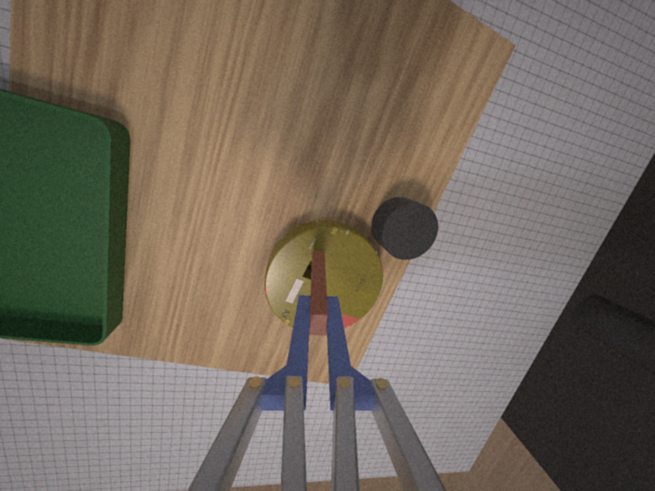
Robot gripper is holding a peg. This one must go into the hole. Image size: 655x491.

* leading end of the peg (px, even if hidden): x=317, y=259
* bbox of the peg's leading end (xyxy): [312, 251, 323, 266]
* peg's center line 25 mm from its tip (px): x=318, y=275
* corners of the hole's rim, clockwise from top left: x=310, y=260, x=321, y=264, x=313, y=280, x=302, y=276
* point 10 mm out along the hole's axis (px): x=313, y=276
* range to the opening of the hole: 22.4 cm
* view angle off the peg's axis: 28 deg
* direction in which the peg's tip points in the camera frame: [-0.05, -0.42, 0.91]
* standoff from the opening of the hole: 7.2 mm
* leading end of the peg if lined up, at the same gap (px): x=312, y=274
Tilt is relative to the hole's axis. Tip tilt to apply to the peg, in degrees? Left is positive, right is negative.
+8°
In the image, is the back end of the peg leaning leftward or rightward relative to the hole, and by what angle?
Leftward, 8°
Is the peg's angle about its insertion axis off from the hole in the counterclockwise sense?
Yes.
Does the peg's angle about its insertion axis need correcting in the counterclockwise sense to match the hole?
No.
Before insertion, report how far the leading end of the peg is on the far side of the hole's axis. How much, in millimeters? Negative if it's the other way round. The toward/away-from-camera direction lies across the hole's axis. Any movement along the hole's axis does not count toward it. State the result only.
-12.5
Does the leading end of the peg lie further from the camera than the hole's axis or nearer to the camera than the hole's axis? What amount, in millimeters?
12.5 mm nearer
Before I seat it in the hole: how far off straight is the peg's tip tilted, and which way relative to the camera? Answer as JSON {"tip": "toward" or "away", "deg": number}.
{"tip": "toward", "deg": 3}
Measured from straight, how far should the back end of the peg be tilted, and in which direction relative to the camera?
3°, toward the camera
